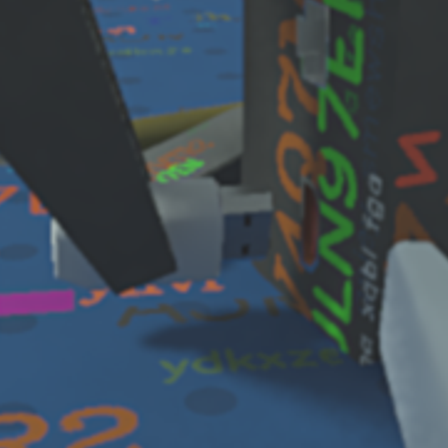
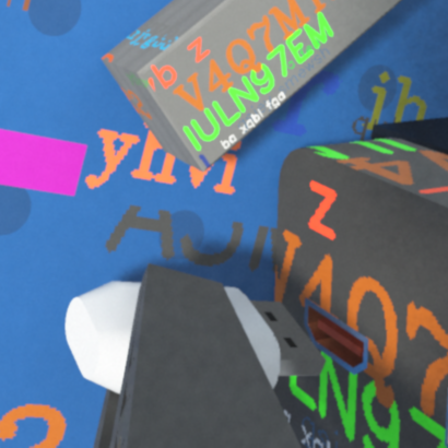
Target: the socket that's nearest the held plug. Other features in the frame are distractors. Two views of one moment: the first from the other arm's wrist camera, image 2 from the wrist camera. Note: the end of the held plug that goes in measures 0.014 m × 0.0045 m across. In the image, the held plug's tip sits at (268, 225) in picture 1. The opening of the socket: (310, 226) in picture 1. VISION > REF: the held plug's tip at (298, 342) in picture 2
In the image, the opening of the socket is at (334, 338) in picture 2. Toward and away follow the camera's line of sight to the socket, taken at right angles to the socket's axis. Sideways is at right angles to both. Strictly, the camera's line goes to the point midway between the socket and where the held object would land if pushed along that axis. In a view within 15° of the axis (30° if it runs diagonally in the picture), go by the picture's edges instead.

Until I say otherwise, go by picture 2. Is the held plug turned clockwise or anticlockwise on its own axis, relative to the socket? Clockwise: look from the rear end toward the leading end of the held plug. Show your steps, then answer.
Across its leading end, its midline runs from (293, 354) to (303, 329)
Matched to the socket, that would run from (295, 356) to (301, 328)
So it's rolled about 15° clockwise
Answer: clockwise
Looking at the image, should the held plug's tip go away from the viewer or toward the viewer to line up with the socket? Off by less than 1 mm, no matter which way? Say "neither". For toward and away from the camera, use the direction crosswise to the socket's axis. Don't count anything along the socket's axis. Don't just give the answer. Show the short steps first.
Picture 2: leading end at (298, 342), socket at (334, 338)
Picture 1: leading end at (268, 225), socket at (310, 226)
Let g be the gap along the axis, d the offset away from picture 2's camera, and s the offset downward in picture 2
s ≈ -0.5 mm
In picture 2 it looks 5.4 mm out along the axis: 0.84 g + 0.54 d = 5.4
In picture 1 it looks -1.5 mm across the axis (down is positive): 1.0 d - 0.07 s = -1.5
Solving: g = 7.4 mm, d = -1.5 mm
Answer: away
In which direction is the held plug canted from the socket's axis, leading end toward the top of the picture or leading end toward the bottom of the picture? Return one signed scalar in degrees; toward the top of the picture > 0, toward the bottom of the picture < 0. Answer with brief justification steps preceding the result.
Leading end at (298, 342)
30 mm back along its center line: (121, 338)
If it were straight, that would be at (116, 379)
The difference has a component of 39.0 px toward the top of the picture
At about 7.5 px/mm, that's 39.0 / 7.5 = 5.2 mm
Its rear end leans asin(5.2 / 30) = 10° that way, so its leading end points toward the bottom of the picture
Answer: -10
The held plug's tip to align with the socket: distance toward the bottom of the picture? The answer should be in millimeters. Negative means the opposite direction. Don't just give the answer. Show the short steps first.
Leading end at (298, 342), socket at (334, 338)
Gap along the axis ≈ 7.3 mm
Pushed straight in, it lands at (339, 334)
Its miss has a component of 3.5 px toward the top of the picture
Scale that way ≈ 6.77 px/mm
Offset = 3.5 / 6.77 = 0.5 mm
Answer: 0.5
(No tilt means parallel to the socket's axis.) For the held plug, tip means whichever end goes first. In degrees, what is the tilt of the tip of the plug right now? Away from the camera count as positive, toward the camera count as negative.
+6°
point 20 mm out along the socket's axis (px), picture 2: (221, 361)
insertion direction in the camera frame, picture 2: [0.92, -0.06, 0.40]
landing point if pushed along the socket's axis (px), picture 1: (306, 218)
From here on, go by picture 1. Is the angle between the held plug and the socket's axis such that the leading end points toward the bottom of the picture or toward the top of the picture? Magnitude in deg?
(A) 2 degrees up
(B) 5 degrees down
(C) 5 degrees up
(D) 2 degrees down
B
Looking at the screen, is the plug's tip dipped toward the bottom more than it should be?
Yes
